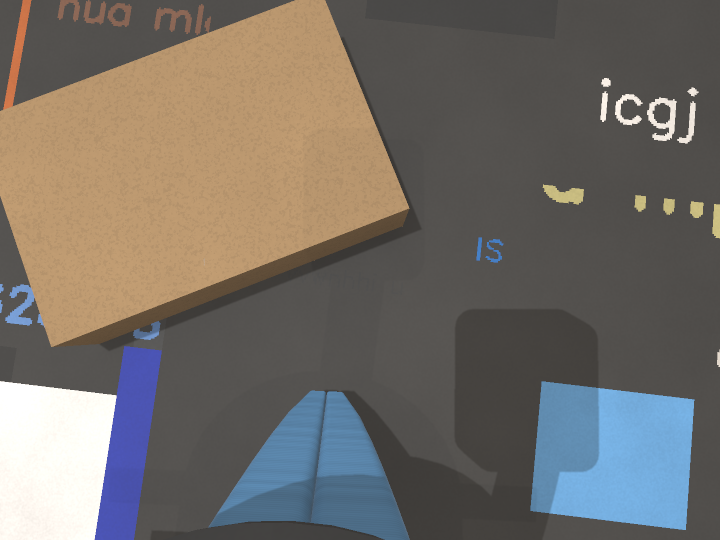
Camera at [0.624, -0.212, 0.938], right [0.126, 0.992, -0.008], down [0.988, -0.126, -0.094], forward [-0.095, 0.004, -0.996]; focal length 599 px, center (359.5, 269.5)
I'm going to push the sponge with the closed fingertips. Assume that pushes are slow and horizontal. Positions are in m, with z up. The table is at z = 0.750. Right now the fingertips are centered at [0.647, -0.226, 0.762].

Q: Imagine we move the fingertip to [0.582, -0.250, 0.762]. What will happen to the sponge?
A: It slides along with almost no turn.

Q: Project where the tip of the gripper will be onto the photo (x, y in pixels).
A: [219, 202]

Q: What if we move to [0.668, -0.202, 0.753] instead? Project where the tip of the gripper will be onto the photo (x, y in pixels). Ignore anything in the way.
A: [417, 468]
